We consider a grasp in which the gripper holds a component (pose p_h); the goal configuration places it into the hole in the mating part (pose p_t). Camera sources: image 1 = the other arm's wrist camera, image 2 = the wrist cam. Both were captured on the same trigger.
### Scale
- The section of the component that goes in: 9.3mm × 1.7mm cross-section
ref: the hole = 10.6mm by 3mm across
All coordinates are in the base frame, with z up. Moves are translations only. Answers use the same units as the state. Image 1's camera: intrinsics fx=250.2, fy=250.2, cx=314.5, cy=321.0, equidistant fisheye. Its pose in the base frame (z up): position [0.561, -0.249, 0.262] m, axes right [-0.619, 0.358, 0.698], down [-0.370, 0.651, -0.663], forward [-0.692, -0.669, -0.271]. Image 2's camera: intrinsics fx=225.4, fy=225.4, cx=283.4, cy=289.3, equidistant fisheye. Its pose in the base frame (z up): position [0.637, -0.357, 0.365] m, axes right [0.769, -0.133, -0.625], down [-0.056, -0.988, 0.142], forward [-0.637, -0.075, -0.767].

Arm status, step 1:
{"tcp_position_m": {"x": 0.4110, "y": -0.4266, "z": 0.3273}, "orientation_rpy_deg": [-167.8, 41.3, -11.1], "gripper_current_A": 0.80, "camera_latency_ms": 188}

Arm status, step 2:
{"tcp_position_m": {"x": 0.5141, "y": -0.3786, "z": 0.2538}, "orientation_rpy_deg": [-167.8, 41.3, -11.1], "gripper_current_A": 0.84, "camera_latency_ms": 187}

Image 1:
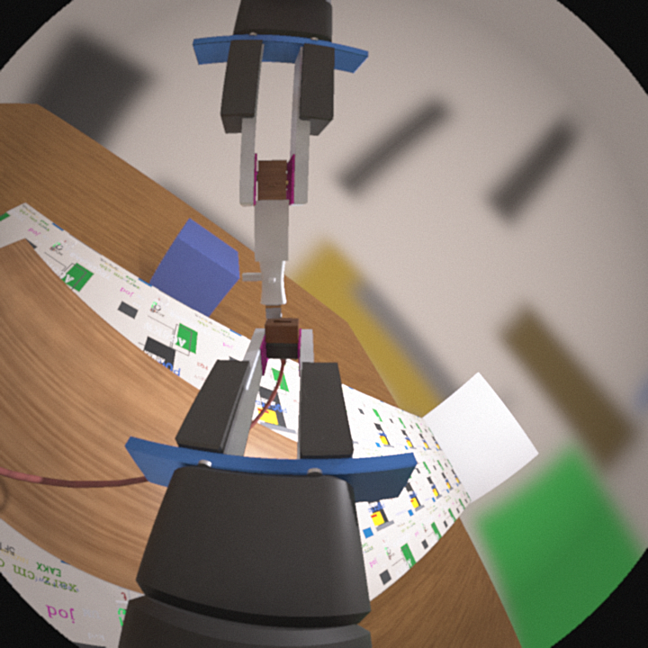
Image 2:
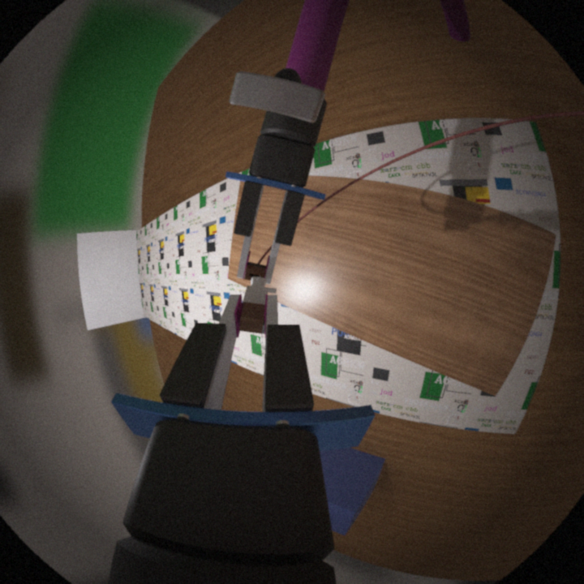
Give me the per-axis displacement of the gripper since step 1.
{"x": 0.1031, "y": 0.0480, "z": -0.0735}

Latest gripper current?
0.84 A
